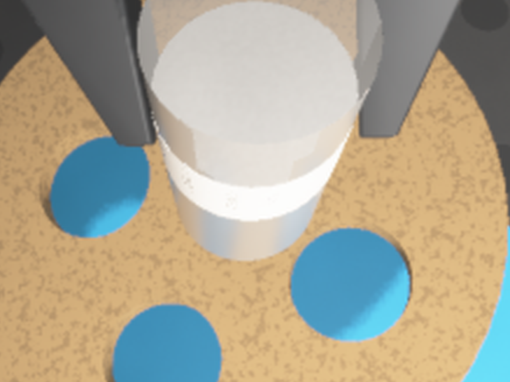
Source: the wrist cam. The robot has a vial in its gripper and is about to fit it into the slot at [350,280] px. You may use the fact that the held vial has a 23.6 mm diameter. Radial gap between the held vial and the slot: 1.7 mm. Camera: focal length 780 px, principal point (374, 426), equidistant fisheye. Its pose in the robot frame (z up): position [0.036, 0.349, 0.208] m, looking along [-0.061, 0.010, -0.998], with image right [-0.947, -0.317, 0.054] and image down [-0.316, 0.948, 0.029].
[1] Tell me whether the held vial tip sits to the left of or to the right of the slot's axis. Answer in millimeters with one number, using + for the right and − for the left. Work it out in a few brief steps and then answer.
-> Leading end at (245, 193), slot at (350, 280)
Gap along the axis ≈ 40.3 mm
Pushed straight in, it lands at (265, 242)
Its miss has a component of 85.7 px to the left
Scale that way ≈ 4.61 px/mm
Offset = 85.7 / 4.61 = 18.6 mm
Answer: -18.6

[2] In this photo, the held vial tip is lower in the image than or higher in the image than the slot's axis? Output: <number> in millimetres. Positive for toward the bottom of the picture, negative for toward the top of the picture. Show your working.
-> Leading end at (245, 193), slot at (350, 280)
Gap along the axis ≈ 40.3 mm
Pushed straight in, it lands at (265, 242)
Its miss has a component of 38.0 px toward the top of the picture
Scale that way ≈ 4.5 px/mm
Offset = 38.0 / 4.5 = 8.4 mm
Answer: -8.4

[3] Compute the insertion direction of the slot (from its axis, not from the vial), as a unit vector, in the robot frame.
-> [0.00, 0.00, -1.00]

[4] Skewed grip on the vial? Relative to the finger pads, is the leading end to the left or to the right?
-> left

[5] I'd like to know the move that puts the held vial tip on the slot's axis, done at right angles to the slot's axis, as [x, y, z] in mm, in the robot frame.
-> [-20.3, 2.1, 0.0]

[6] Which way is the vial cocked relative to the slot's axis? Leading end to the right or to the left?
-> left

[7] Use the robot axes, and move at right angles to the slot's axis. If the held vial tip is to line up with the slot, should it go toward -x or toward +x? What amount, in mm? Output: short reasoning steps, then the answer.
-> Move to the right ≈ 18.6 mm, along [-0.95, -0.32, 0.00]
Move toward the bottom of the picture ≈ 8.4 mm, along [-0.32, 0.95, 0.00]
x: 18.6 × -0.95 + 8.4 × -0.32 = -20.4 mm
Answer: -x, 20.4 mm
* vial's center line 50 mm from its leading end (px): (256, 70)
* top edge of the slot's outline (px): (351, 219)
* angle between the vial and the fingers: 43°
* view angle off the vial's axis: 16°
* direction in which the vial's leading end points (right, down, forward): [-0.18, -0.02, 0.98]
